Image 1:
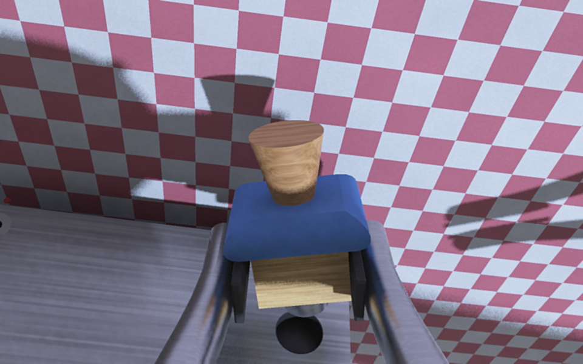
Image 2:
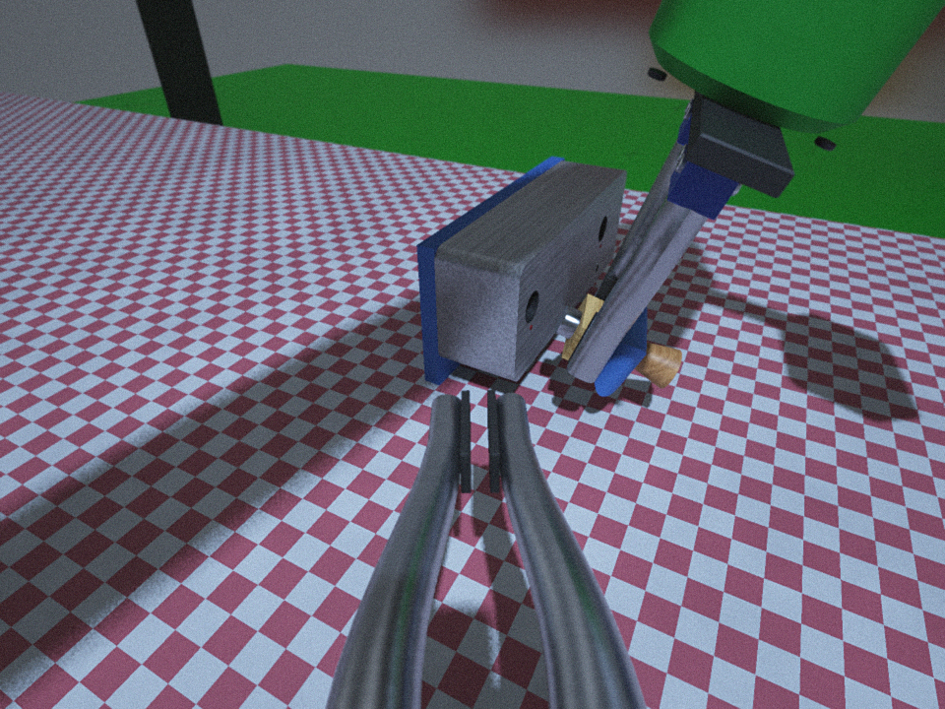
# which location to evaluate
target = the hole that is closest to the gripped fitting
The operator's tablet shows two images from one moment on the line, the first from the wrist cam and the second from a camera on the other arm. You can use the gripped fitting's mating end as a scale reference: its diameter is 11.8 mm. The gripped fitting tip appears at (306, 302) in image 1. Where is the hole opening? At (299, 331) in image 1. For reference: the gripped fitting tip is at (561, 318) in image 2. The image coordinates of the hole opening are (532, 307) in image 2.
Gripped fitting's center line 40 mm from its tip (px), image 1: (289, 161)
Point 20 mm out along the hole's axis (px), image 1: (311, 293)
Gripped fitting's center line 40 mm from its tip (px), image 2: (653, 361)
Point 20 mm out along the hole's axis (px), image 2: (580, 320)
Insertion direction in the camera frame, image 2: [-0.88, -0.28, 0.39]
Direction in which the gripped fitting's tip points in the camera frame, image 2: [-0.91, -0.41, -0.04]
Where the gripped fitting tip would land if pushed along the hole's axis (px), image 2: (532, 310)
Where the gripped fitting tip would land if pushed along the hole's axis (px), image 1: (299, 325)

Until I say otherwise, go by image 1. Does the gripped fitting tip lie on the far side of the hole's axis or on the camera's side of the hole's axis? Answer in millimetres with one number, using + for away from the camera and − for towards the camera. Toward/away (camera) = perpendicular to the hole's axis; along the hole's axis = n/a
1.7

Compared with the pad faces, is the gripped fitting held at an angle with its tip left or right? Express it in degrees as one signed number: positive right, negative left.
5

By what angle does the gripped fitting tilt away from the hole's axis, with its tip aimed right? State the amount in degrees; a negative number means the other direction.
20

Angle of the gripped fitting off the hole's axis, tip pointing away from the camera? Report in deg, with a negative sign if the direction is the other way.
-18

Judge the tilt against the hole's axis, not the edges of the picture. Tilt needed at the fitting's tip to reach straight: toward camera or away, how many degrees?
Away, 18°
